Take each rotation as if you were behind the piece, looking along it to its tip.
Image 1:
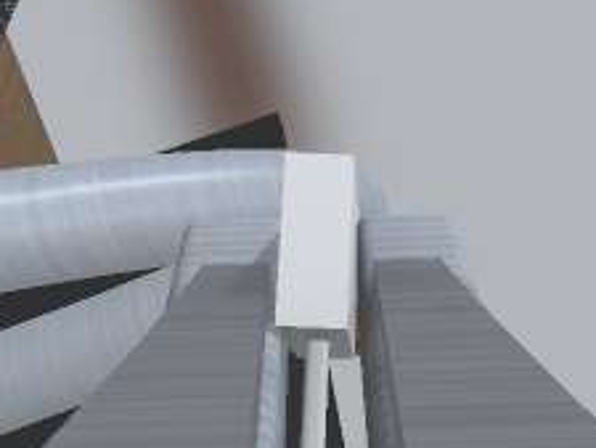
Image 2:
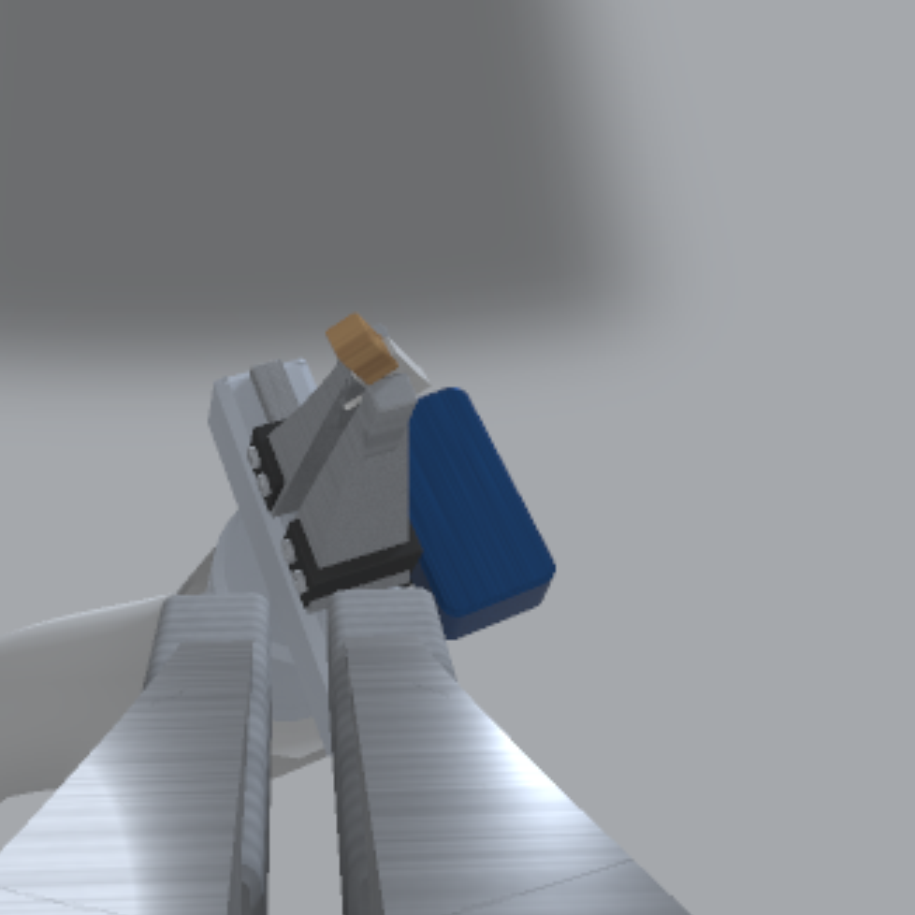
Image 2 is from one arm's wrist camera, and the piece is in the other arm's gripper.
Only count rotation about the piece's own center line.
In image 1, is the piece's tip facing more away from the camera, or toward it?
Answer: Away

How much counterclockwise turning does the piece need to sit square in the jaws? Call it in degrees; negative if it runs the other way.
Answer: 4
